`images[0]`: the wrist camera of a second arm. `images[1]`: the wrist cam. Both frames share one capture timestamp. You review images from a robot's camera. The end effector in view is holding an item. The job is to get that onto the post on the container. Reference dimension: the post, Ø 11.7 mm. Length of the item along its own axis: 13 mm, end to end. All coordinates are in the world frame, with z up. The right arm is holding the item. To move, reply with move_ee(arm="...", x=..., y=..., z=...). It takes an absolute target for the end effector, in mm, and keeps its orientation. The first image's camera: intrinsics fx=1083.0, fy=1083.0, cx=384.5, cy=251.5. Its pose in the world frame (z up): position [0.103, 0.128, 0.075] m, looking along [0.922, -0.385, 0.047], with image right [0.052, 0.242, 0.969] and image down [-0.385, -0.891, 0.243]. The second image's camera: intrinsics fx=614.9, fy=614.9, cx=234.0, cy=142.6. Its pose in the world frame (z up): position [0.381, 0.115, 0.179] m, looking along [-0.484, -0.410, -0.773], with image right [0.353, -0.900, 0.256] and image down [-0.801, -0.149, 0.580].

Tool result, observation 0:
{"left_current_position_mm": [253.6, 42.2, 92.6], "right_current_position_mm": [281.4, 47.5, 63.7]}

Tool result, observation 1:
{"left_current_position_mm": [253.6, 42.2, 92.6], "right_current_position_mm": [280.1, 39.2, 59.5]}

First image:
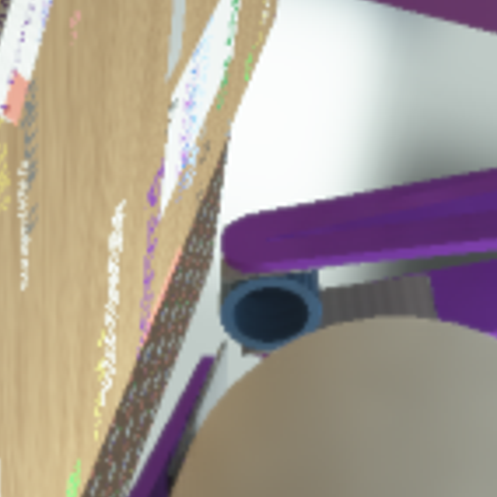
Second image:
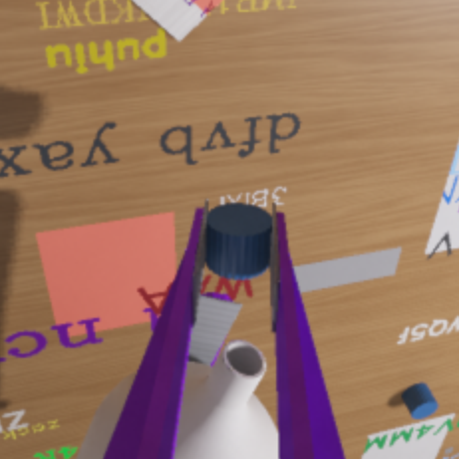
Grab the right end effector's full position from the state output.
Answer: [280.1, 39.2, 59.5]
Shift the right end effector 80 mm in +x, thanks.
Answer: move_ee(arm="right", x=360.1, y=39.2, z=59.5)
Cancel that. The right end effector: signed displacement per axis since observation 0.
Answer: [-1.3, -8.3, -4.2]
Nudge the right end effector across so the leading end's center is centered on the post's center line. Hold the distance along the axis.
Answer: move_ee(arm="right", x=280.0, y=41.0, z=84.8)
